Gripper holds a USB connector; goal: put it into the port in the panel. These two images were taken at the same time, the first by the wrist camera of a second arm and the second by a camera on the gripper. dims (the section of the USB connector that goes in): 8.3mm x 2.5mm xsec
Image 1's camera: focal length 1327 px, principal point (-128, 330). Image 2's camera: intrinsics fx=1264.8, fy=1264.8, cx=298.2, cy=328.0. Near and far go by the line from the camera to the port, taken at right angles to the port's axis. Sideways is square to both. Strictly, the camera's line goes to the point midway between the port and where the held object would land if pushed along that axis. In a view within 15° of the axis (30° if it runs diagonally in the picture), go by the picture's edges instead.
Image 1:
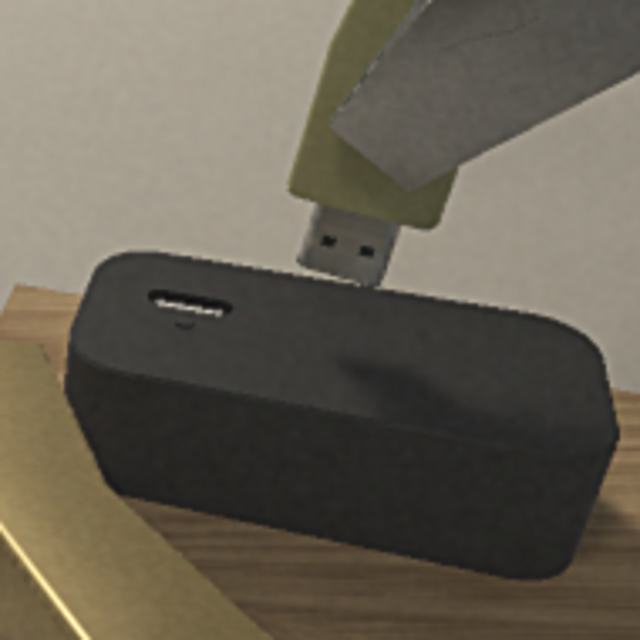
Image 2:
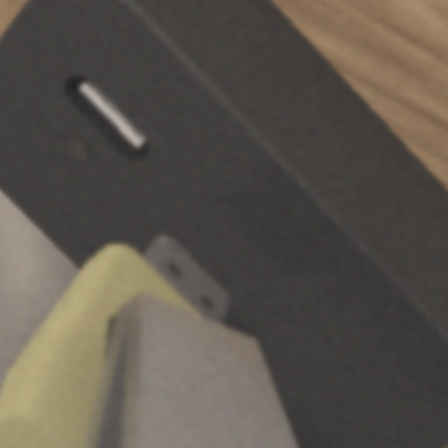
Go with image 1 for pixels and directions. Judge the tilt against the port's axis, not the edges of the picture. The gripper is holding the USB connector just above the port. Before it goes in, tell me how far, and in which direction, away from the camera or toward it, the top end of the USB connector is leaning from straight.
11 degrees, away from the camera
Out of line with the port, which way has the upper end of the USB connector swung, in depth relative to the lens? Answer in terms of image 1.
Away from the lens
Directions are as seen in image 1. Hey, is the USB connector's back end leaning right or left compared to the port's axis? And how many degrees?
Right, 6 deg
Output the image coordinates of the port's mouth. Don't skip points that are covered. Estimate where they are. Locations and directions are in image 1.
(190, 301)
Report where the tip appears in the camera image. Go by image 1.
(338, 274)
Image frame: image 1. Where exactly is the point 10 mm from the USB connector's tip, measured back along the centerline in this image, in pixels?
(369, 178)
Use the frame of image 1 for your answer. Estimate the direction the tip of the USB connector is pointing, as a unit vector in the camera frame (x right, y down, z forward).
[-0.16, 0.90, 0.41]
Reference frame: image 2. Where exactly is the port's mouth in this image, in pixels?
(106, 119)
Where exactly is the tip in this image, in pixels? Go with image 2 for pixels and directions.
(192, 274)
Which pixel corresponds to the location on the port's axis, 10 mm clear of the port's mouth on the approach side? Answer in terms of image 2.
(39, 174)
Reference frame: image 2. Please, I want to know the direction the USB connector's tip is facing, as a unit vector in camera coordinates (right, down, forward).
[0.20, -0.52, 0.83]
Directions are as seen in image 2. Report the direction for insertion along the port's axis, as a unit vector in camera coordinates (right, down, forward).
[0.39, -0.54, 0.74]
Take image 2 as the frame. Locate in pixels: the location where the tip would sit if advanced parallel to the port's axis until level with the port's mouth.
(224, 238)
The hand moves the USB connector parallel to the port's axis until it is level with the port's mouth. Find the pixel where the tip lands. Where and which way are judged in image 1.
(326, 324)
